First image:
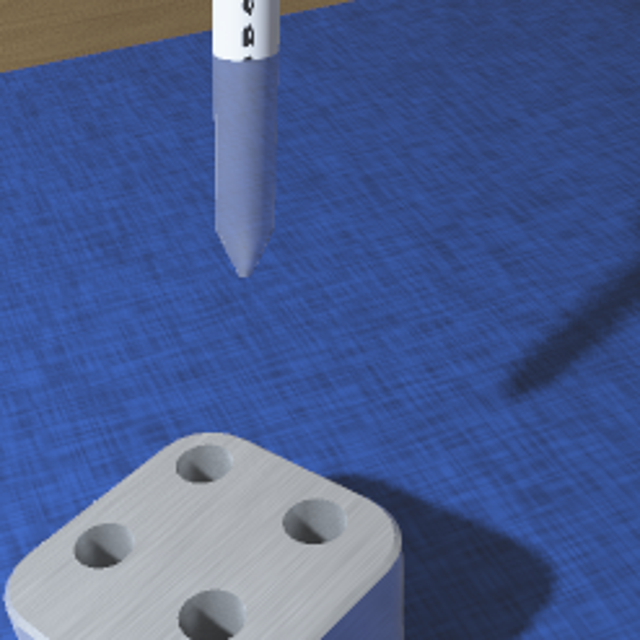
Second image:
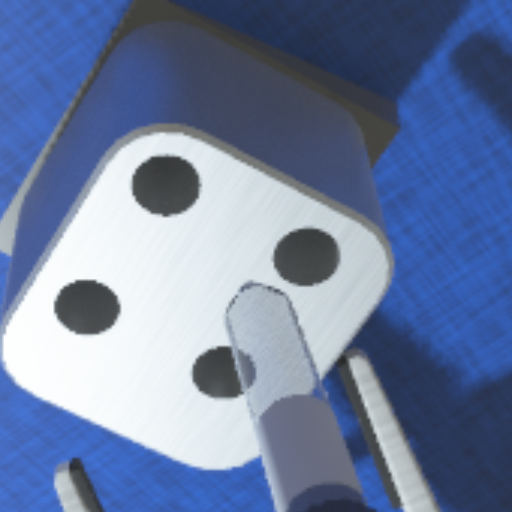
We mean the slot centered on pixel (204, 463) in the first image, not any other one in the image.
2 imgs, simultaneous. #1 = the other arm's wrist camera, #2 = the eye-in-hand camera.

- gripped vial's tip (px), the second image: (250, 288)
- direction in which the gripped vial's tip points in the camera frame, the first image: [0.07, 0.80, 0.59]
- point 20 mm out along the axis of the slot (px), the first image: (188, 380)
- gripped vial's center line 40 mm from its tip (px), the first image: (245, 21)
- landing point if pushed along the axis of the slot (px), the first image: (268, 450)
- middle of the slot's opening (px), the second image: (166, 185)
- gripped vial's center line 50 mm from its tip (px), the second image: (318, 499)
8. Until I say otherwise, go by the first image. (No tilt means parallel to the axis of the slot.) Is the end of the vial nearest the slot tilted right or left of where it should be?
left
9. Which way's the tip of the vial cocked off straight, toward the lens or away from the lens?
Toward
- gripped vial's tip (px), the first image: (245, 274)
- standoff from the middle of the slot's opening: 38.9 mm
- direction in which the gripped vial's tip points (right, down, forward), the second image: [-0.15, -0.39, 0.91]
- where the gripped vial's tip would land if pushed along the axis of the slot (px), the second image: (239, 159)
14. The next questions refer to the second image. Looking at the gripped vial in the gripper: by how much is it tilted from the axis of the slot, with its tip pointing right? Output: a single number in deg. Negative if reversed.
-6
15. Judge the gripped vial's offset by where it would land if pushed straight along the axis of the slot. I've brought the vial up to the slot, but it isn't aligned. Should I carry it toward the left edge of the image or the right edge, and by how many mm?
The left edge, 11.7 mm
